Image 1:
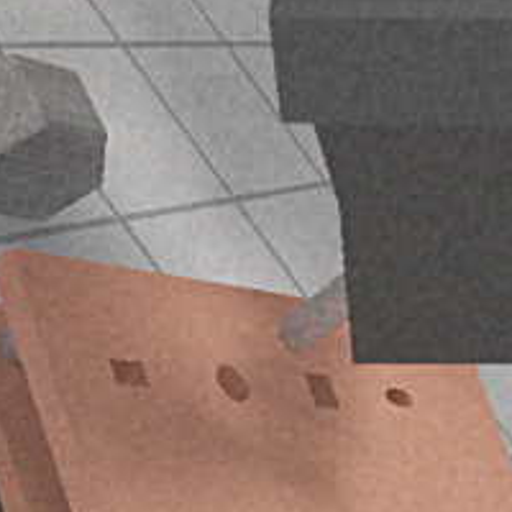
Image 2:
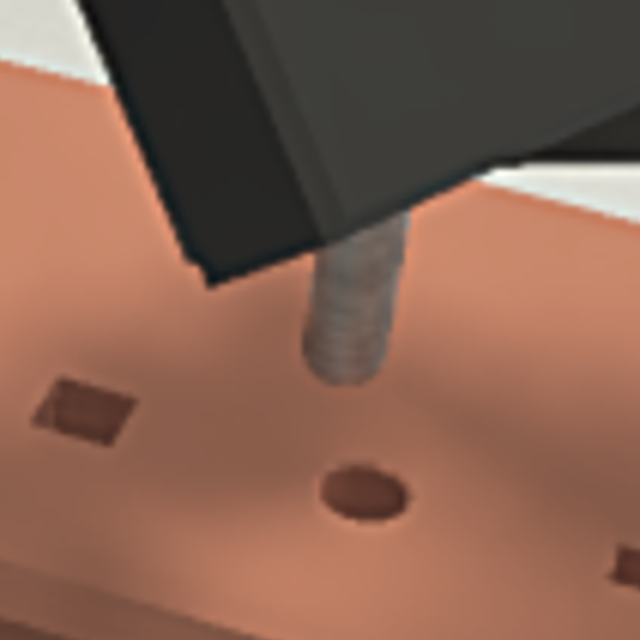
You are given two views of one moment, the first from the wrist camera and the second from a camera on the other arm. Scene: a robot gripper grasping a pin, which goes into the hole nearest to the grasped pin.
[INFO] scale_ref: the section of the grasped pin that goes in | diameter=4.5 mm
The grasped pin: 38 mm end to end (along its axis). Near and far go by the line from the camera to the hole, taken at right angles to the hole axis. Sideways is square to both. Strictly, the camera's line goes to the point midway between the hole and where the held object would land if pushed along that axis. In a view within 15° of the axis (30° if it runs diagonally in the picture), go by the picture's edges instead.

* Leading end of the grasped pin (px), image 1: (285, 342)
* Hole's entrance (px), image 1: (233, 382)
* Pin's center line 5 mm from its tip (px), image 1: (312, 321)
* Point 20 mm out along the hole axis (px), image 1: (345, 298)
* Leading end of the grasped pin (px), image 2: (339, 378)
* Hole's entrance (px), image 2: (363, 491)
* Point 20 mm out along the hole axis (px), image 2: (416, 191)
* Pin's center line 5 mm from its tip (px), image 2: (351, 302)
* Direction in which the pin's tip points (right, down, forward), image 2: [-0.01, 0.77, 0.64]
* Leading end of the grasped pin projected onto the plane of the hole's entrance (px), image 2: (319, 493)
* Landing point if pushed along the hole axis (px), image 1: (242, 374)

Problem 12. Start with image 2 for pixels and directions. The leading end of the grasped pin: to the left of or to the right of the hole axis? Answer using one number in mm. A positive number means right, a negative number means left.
-2.3

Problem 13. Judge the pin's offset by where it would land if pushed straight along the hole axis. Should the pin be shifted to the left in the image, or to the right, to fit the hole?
It should be shifted to the right.

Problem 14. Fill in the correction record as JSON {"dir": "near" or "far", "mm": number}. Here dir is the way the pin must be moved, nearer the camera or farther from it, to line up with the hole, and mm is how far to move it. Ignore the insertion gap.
{"dir": "far", "mm": 0.9}

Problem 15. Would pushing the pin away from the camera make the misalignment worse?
No
